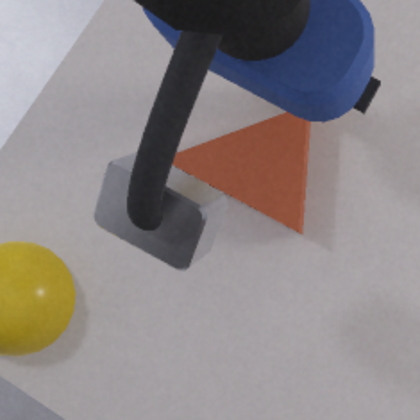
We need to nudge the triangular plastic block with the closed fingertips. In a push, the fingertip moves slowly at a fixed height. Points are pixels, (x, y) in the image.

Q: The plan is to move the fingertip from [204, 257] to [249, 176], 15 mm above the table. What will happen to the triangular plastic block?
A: It slides along with almost no turn.

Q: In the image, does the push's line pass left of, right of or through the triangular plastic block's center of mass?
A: Through it

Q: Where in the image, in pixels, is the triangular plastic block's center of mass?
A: [259, 167]

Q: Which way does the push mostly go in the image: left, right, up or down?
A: up
